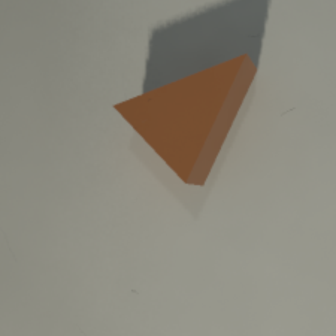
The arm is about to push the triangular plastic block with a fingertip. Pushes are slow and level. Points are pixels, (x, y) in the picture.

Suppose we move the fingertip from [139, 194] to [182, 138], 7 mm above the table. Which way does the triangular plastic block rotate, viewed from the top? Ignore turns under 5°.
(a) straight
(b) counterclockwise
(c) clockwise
a
